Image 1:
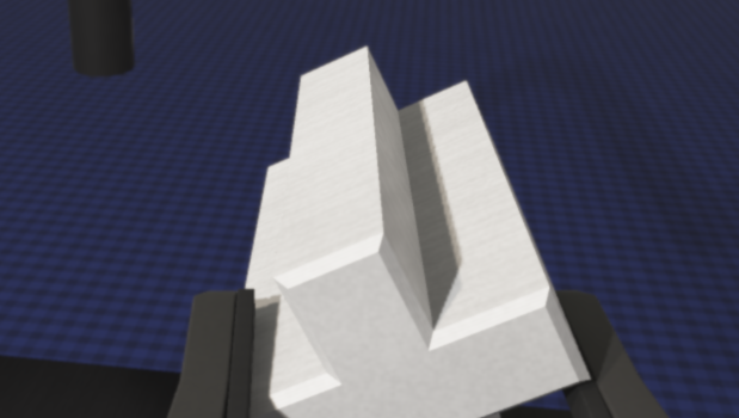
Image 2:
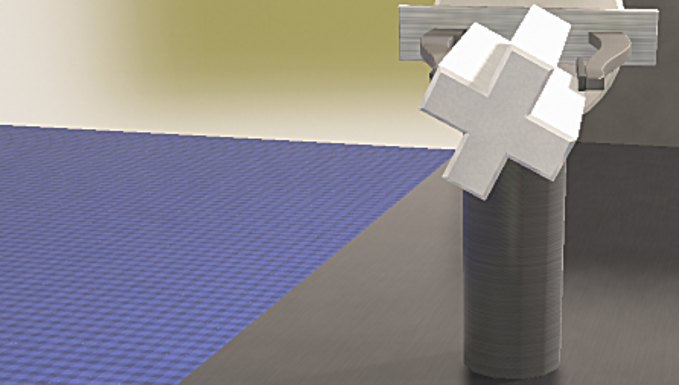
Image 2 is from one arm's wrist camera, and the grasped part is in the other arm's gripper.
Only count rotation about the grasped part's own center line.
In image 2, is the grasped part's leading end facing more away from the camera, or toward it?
Toward
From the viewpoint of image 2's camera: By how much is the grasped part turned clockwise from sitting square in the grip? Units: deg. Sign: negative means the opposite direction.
26.8
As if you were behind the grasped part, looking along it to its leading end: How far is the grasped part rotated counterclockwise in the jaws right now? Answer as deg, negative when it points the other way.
26.8
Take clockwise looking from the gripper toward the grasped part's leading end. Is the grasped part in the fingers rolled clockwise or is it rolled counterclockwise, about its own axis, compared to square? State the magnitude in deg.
26.8° counterclockwise
